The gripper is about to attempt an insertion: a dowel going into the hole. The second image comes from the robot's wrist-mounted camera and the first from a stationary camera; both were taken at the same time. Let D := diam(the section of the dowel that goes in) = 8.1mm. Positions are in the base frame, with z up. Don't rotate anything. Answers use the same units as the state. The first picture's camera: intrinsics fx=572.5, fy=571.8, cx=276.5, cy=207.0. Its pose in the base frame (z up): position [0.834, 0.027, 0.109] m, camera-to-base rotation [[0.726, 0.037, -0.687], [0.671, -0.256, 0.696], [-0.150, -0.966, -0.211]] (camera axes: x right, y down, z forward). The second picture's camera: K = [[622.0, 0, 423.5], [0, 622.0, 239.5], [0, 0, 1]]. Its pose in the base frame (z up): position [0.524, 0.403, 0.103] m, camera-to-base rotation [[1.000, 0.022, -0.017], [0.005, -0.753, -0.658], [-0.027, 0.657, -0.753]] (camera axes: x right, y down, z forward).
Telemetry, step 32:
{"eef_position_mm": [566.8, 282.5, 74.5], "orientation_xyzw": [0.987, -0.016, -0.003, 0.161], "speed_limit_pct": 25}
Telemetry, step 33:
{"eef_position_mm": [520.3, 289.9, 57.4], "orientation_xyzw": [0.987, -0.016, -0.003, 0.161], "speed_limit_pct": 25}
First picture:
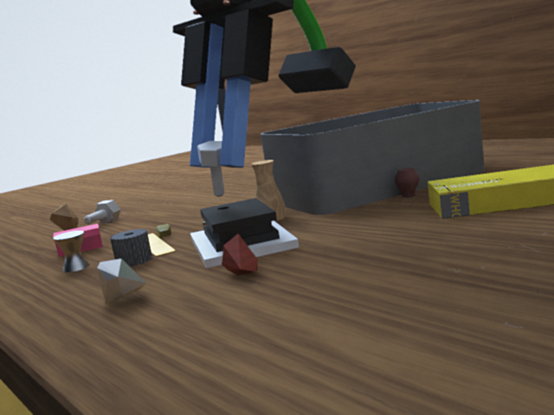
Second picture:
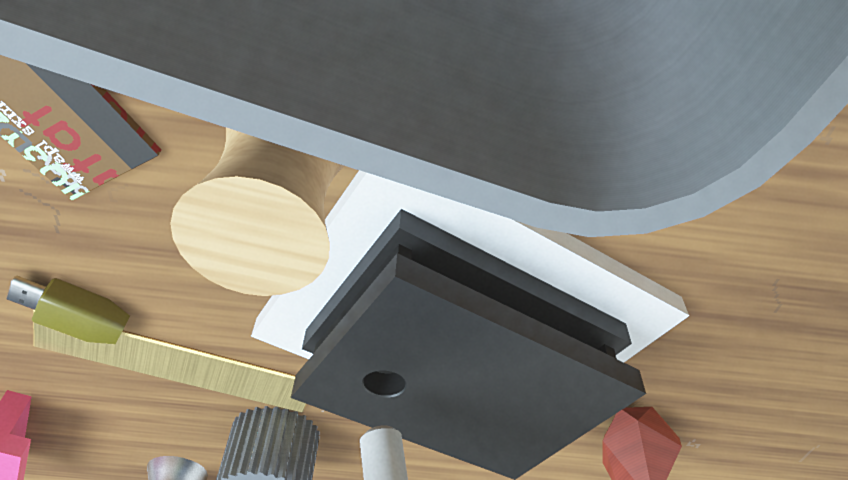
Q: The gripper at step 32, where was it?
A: [566.8, 282.5, 74.5]
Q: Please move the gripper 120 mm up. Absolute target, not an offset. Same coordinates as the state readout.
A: [520.3, 289.9, 177.4]
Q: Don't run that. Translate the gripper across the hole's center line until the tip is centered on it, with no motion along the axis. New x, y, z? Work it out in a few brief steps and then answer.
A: Now at [520.3, 289.9, 57.4]
Move by [0.1, 1.4, 0.0]
x: 520.3 + 0.1 = 520.4
y: 289.9 + 1.4 = 291.3
z: 57.4 + 0.0 = 57.4
Answer: [520.4, 291.3, 57.4]
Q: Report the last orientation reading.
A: [0.987, -0.016, -0.003, 0.161]
